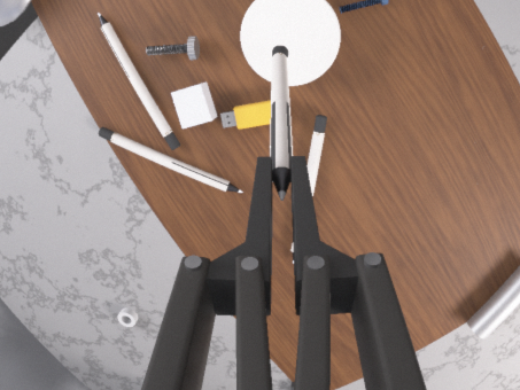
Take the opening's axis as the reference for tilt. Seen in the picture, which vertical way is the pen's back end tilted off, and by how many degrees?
Down, 23°
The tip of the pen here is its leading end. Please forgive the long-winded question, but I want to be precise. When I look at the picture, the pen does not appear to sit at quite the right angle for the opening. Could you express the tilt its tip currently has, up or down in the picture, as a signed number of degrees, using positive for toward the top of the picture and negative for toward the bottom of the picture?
+23°
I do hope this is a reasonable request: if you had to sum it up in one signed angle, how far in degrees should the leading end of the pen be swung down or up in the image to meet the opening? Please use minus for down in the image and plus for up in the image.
-23°
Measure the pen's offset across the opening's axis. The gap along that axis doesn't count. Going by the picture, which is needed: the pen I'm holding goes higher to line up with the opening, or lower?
lower
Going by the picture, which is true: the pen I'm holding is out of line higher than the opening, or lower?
higher
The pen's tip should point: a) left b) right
b
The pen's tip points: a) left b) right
a
